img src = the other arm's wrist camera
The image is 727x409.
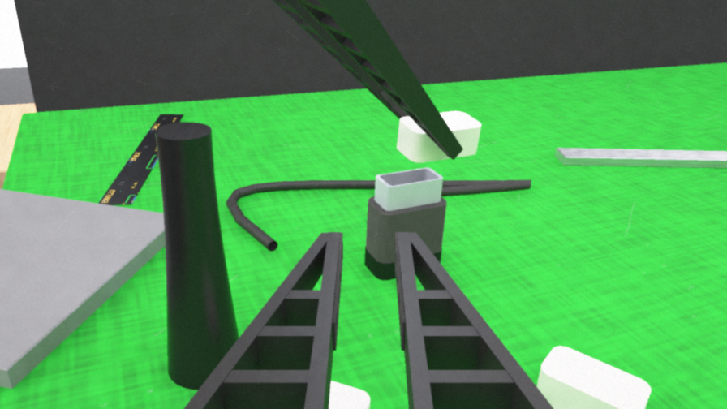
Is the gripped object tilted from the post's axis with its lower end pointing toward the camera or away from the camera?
away
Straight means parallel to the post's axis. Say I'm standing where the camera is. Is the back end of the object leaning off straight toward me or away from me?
Toward
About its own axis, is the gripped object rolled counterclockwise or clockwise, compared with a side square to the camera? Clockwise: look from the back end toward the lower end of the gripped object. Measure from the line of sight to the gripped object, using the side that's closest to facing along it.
counterclockwise
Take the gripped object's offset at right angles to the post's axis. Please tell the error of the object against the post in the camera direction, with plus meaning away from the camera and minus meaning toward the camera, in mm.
+3 mm
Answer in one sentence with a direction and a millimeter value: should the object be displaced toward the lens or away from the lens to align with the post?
It should be displaced 3 mm toward the lens.
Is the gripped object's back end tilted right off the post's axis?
yes
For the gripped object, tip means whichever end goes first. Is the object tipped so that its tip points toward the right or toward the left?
Its tip points toward the left.
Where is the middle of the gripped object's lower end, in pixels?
(436, 150)
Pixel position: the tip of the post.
(409, 176)
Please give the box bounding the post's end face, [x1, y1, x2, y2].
[374, 167, 444, 187]
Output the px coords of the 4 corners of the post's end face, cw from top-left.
(374, 175), (428, 167), (444, 178), (388, 187)
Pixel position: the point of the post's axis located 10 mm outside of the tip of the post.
(411, 157)
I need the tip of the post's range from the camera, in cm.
27.9 cm
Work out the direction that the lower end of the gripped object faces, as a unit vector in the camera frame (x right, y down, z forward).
[-0.08, 0.87, 0.49]
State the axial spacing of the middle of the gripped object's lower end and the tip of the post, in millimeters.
13 mm
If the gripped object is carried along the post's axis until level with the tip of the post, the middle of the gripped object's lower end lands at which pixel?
(433, 176)
